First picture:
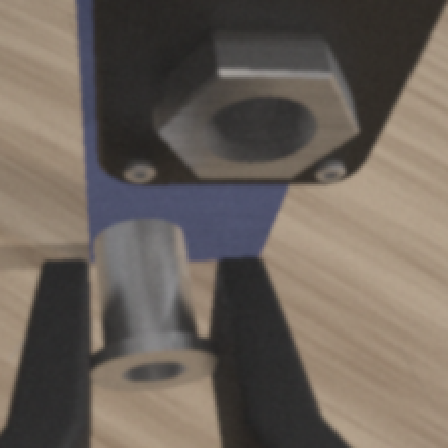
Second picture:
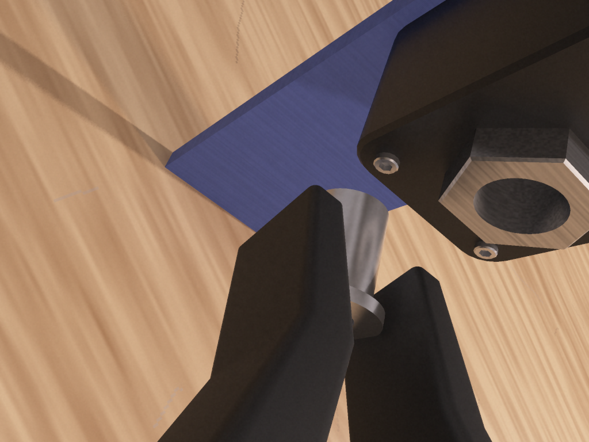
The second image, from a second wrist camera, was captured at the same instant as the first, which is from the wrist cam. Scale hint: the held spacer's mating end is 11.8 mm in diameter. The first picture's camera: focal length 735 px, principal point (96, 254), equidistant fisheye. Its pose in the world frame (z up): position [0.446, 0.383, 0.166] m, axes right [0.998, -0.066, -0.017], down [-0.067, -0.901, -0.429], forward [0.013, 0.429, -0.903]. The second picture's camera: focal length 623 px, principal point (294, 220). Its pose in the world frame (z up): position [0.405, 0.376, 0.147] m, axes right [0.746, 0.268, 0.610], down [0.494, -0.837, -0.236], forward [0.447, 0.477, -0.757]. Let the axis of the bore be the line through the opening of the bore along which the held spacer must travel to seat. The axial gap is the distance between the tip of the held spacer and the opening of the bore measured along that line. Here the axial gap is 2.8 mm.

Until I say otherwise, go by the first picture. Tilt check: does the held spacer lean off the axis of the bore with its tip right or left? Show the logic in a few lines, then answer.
Tip at (138, 241)
10 mm back along its center line: (147, 311)
If it were straight, that would be at (141, 313)
The difference has a component of 6.6 px right
At about 7.97 px/mm, that's 6.6 / 7.97 = 0.8 mm
Its back end leans asin(0.8 / 10) = 5° that way, so its tip points left
Answer: left

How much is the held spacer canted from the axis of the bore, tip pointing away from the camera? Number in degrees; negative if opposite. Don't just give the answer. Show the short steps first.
If it were straight, the held spacer would be seen about 64° from end-on
It's seen about 62° from end-on
Its back end leans 64 - 62 = 2° closer to the camera, so its tip points farther from the camera
Answer: 2

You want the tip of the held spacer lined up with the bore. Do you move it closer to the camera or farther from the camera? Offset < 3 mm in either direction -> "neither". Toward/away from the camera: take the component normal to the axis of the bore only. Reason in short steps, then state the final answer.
The first picture: tip at (138, 241), bore at (259, 132)
The second picture: tip at (350, 210), bore at (520, 207)
Let g be the gap along the axis, d the offset away from the first picture's camera, and s the offset to the right in the first picture
s ≈ -15.4 mm
In the first picture it looks 11.9 mm out along the axis: 0.83 g + 0.56 d + 0.06 s = 11.9
In the second picture it looks -24.3 mm across the axis (right is positive): -0.69 d + 0.72 s = -24.3
Solving: g = 2.5 mm, d = 19.1 mm
Answer: closer

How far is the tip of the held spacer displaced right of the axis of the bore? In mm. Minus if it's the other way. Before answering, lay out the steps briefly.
Tip at (138, 241), bore at (259, 132)
Gap along the axis ≈ 2.8 mm
Pushed straight in, it lands at (138, 222)
Its miss has a component of 128.0 px left
Scale that way ≈ 8.28 px/mm
Offset = 128.0 / 8.28 = 15.5 mm
Answer: -15.5
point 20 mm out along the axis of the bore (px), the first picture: (281, 303)
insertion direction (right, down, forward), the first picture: [0.00, -0.90, 0.43]
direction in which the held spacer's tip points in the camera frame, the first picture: [-0.08, -0.89, 0.46]
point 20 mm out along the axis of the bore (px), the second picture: (499, 336)
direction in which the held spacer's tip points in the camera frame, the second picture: [0.24, -0.84, 0.49]
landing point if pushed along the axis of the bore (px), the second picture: (355, 196)

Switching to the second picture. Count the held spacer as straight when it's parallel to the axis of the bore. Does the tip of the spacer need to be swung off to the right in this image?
Yes.

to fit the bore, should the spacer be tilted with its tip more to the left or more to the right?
right

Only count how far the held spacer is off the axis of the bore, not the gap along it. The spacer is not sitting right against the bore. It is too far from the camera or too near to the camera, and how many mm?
Too far from the camera, by 6.8 mm.

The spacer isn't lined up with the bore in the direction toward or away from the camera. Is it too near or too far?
Too far
